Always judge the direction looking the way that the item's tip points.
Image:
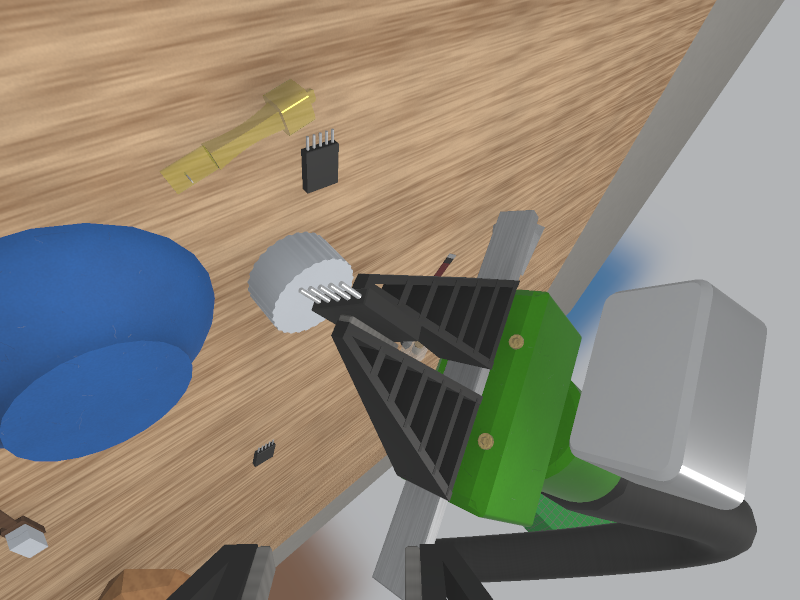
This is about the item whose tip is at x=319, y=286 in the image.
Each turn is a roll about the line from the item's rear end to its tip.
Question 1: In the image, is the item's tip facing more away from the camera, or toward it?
toward
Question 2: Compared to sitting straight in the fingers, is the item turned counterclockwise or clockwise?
clockwise
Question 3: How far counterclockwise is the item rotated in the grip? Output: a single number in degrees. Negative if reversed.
-11
